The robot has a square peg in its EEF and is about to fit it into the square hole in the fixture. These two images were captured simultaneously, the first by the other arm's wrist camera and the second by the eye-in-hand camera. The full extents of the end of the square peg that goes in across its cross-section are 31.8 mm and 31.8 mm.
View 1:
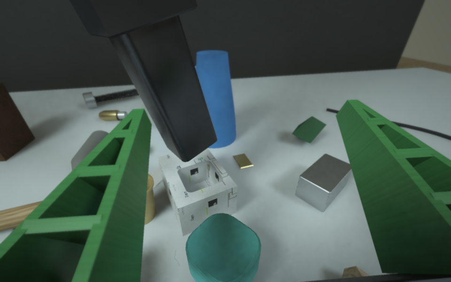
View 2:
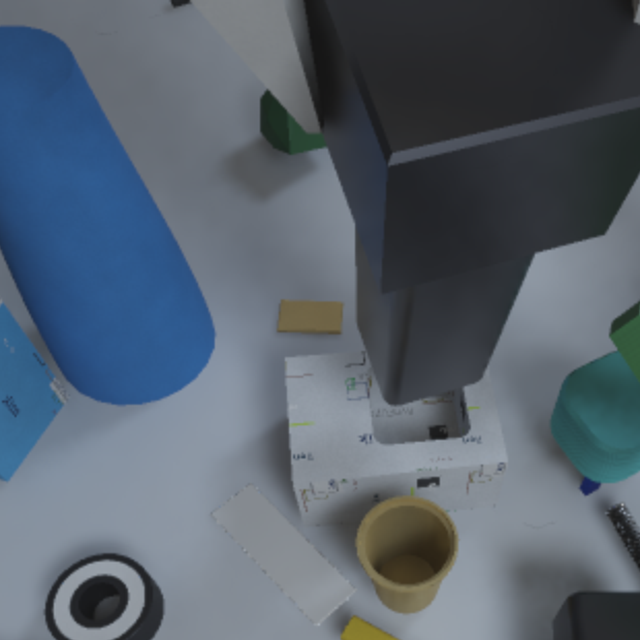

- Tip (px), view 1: [192, 143]
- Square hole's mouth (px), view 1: [199, 175]
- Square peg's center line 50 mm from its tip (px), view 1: [167, 84]
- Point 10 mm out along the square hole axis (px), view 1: [198, 166]
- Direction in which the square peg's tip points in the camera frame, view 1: [0.21, 0.75, 0.63]
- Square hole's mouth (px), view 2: [417, 400]
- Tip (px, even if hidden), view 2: [420, 347]
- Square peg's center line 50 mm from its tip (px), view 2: [436, 260]
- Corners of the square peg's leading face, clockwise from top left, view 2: [357, 317], [449, 292], [482, 378], [389, 406]
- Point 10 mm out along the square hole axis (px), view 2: [418, 383]
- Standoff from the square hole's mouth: 33.5 mm
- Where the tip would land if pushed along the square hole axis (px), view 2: [417, 409]
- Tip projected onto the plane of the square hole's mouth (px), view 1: [195, 176]
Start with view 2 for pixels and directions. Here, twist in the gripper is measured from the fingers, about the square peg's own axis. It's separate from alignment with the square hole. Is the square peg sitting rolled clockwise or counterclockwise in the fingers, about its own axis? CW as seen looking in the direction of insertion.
Counterclockwise
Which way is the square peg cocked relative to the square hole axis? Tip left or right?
Left
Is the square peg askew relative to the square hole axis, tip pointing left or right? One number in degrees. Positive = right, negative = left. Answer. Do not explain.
-4
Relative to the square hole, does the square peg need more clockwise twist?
Yes.
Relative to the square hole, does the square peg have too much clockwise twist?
No.
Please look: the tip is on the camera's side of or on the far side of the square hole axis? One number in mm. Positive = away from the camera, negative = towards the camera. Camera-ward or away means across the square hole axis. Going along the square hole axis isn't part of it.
-3.7
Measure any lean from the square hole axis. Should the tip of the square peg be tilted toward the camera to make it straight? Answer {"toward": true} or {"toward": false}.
{"toward": true}
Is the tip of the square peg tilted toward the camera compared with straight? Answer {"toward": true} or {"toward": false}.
{"toward": false}
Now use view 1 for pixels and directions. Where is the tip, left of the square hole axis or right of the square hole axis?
Left
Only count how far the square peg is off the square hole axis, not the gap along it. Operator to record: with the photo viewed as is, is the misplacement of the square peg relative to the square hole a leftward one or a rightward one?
Leftward
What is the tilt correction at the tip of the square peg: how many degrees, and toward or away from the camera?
5° toward the camera
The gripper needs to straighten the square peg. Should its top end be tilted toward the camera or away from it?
away
